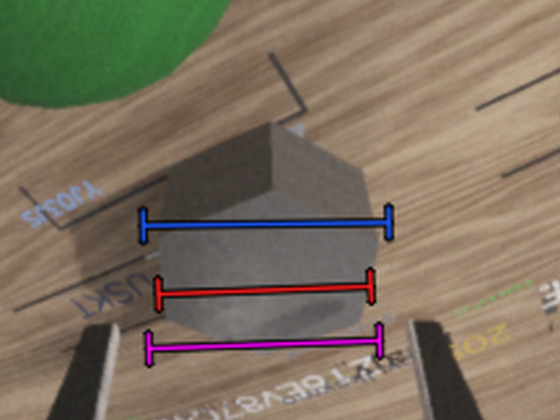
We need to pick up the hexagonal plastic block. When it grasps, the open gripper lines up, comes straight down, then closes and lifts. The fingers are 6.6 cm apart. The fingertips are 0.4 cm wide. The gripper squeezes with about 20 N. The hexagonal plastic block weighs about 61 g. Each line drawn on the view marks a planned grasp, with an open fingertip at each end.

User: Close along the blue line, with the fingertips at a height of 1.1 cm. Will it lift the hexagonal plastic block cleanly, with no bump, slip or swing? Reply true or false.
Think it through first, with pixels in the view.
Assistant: Open fingertips: (143, 225) and (388, 222)
Way in: clear.
The fingers overlap it by 1.8 cm from their tips.
Width at the pads: 5.1 cm
Once gripped, the pads press on it head-on.
Weight: about 61 g
Center of mass: (265, 245), 0.4 cm horizontally from the middle of where it's gripped
The pads can hold that.
Answer: true
